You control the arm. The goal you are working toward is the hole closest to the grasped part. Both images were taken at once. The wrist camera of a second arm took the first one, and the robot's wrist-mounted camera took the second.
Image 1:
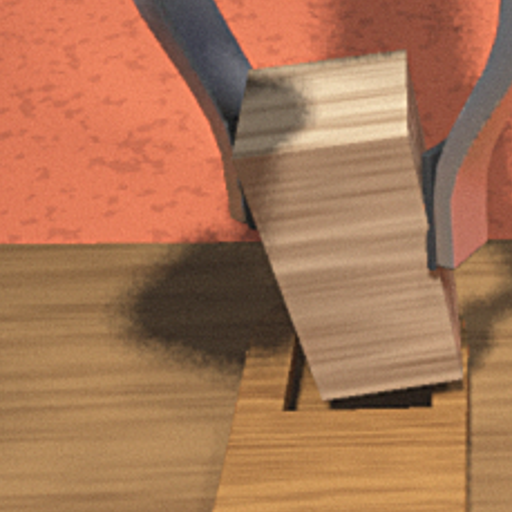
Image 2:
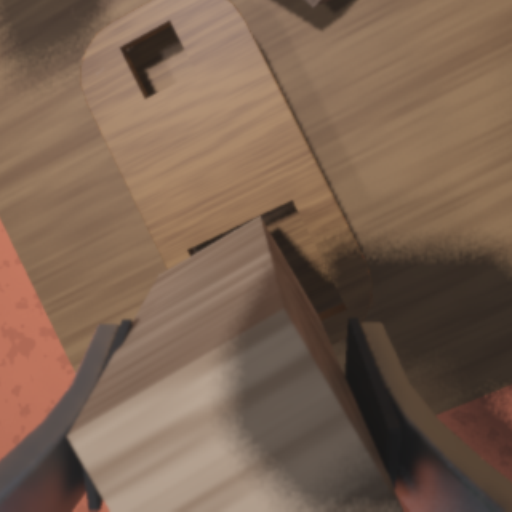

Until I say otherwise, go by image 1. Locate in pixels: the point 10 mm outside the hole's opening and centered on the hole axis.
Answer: (359, 329)
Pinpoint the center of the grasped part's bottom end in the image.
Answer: (392, 340)
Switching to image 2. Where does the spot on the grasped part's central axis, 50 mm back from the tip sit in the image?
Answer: (239, 390)
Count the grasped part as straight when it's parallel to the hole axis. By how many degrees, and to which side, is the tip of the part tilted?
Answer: 6.2° to the left
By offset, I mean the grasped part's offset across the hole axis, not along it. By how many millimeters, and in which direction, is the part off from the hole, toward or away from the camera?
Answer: 4.9 mm away from the camera
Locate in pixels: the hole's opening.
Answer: (265, 279)
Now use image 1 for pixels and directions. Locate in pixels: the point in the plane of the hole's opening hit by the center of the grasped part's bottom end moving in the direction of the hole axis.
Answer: (394, 356)
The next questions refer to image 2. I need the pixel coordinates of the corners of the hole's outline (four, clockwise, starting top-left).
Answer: (186, 249), (292, 199), (347, 309), (239, 356)
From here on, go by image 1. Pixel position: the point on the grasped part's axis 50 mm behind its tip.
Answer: (348, 187)
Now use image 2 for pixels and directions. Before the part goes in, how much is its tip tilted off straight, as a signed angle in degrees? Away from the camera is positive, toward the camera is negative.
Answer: +4.0°
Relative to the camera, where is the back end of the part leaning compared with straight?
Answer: Toward the camera
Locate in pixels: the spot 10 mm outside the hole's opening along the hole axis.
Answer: (263, 291)
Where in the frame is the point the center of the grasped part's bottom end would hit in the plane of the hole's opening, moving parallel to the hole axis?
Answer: (241, 288)
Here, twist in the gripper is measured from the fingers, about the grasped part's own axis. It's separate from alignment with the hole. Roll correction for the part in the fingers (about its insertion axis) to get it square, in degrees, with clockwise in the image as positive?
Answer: 30.0°
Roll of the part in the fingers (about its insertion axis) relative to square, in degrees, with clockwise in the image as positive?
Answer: -30.0°
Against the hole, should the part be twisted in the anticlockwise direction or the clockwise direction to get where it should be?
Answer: clockwise
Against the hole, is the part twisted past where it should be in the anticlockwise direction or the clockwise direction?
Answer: anticlockwise
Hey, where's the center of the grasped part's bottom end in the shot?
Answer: (239, 296)
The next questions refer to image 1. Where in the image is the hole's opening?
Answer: (363, 356)
